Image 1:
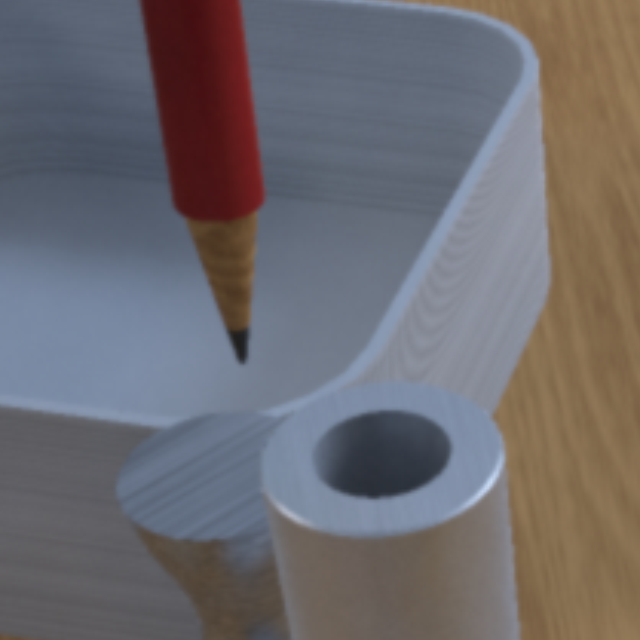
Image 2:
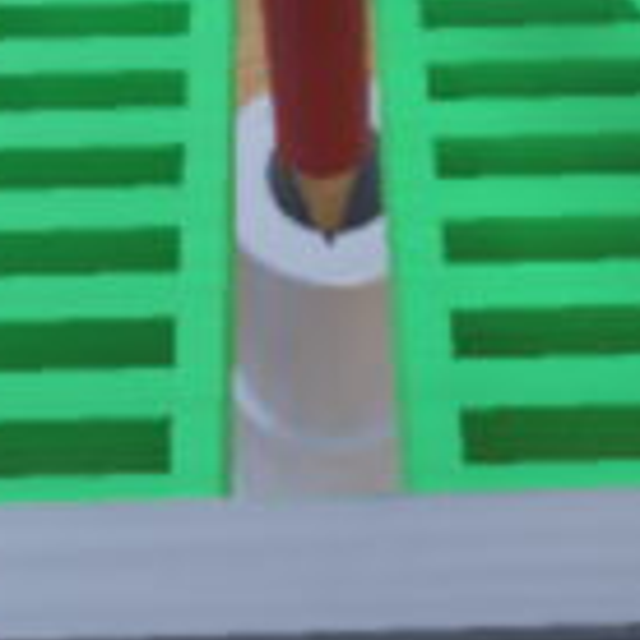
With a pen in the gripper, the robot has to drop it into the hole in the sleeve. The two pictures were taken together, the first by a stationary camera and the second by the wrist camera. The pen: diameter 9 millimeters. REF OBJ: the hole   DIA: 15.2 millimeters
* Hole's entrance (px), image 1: [382, 453]
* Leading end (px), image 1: [242, 361]
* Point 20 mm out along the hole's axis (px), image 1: [361, 303]
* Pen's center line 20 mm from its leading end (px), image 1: [218, 197]
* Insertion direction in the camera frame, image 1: [-0.03, 0.75, 0.66]
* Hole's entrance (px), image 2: [332, 172]
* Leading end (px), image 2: [330, 242]
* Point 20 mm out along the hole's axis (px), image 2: [332, 75]
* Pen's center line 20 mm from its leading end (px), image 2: [322, 135]
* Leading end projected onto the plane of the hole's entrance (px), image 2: [330, 290]
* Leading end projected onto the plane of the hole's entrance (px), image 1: [258, 441]
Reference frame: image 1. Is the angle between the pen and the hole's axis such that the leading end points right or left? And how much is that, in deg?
2 deg left
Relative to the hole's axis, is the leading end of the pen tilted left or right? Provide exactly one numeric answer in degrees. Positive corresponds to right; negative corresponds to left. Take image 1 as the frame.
-2
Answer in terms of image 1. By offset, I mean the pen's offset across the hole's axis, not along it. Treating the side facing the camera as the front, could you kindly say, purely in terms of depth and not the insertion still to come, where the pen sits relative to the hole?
Behind it
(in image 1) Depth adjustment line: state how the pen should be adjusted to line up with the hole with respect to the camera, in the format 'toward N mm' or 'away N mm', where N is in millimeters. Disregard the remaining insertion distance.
toward 5 mm
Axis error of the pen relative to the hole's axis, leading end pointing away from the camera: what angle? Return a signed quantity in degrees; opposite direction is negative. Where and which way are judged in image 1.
-1
